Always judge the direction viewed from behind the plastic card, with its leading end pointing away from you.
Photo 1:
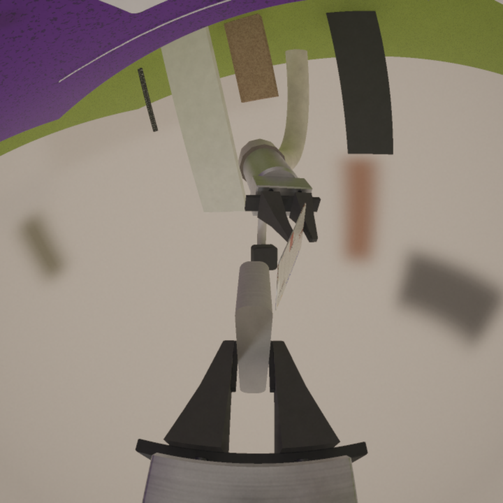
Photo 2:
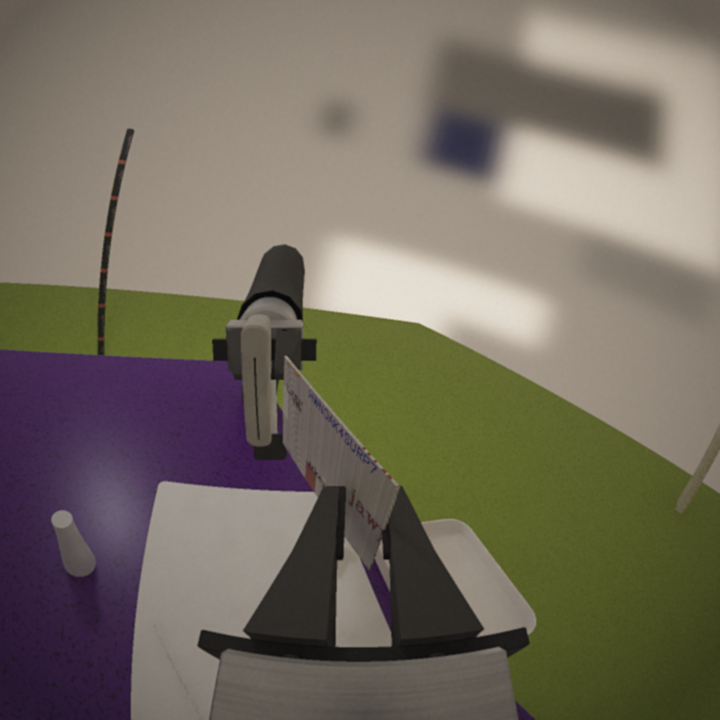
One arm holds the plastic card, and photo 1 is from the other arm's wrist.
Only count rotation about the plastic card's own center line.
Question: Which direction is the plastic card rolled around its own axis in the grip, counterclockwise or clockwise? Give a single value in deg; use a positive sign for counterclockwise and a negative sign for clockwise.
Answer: -10
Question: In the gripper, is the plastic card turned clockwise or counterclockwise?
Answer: Clockwise
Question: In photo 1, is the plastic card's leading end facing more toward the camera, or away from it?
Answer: Toward
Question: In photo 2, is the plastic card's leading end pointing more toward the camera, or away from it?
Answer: Away
